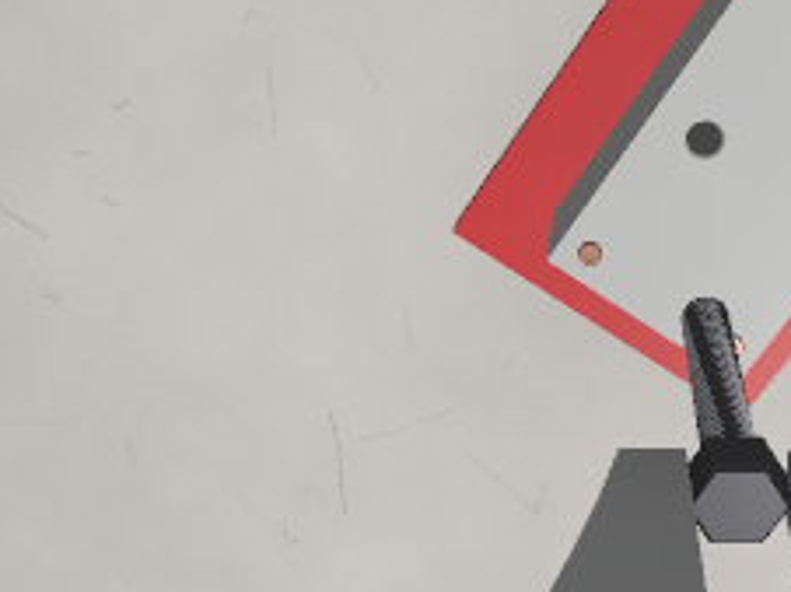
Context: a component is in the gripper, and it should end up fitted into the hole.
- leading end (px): (705, 317)
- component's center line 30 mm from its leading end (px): (729, 453)
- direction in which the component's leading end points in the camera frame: [0.02, -0.47, 0.88]
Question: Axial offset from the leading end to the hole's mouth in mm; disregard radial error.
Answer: Can't tell exactly when looking along the axis: about 77 to 104 mm. A side view would help.
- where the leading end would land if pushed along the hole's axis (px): (677, 145)
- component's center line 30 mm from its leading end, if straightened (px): (722, 423)
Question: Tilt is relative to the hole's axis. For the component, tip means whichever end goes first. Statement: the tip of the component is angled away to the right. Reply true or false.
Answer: false
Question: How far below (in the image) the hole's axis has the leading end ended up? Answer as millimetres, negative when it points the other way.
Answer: 1.2
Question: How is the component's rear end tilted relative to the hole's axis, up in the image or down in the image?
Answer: down
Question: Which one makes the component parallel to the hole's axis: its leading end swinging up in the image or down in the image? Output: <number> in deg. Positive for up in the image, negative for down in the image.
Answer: -7
